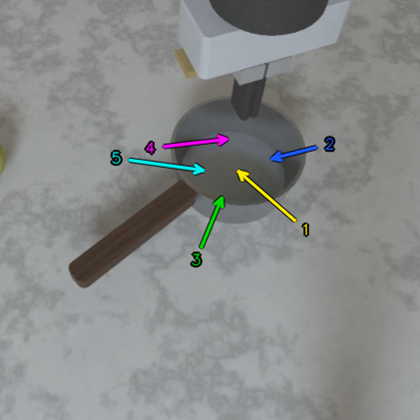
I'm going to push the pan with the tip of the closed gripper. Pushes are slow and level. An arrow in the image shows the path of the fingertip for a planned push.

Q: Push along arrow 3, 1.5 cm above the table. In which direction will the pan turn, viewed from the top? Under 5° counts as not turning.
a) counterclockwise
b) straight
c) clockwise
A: b
